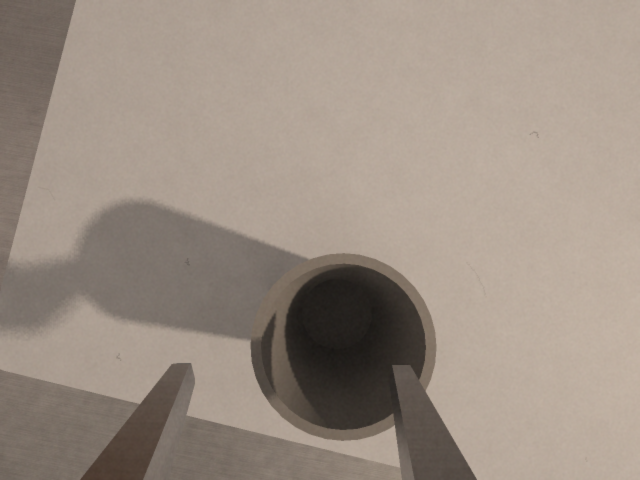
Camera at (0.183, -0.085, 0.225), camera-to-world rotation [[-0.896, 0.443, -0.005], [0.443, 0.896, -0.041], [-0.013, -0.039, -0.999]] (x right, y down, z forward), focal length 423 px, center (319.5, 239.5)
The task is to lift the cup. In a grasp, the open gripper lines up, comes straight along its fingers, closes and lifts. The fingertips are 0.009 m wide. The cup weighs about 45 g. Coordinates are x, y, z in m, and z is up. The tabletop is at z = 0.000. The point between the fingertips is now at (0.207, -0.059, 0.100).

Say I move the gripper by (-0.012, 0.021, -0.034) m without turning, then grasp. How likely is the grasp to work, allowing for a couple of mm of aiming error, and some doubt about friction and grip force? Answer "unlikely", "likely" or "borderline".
borderline
